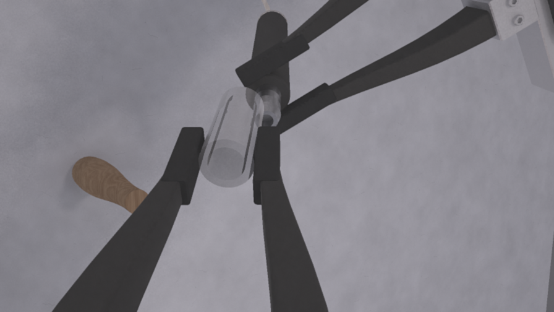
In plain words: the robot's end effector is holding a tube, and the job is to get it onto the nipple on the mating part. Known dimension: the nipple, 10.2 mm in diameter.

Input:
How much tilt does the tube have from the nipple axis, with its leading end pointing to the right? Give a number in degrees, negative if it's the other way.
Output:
+2
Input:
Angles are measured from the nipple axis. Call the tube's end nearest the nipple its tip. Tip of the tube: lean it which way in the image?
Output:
Left
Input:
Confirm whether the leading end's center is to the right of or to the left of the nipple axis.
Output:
Left
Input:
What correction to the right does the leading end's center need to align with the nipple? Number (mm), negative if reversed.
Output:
+9
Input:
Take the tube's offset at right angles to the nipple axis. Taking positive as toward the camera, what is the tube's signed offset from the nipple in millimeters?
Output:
+4 mm
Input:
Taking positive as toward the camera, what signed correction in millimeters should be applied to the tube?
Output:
-4 mm
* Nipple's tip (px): x=266, y=121
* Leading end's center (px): x=241, y=107
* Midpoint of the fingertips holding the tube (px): x=231, y=138
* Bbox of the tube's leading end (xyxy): [219, 86, 263, 127]
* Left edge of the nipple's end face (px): x=255, y=119
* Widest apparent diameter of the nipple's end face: 23 px
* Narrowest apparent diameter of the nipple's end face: 20 px
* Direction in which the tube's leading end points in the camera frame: [0.05, -0.49, 0.87]
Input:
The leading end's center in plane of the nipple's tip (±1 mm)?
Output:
Yes
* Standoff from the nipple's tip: 0 mm
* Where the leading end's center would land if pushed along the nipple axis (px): x=241, y=106
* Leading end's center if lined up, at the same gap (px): x=266, y=121
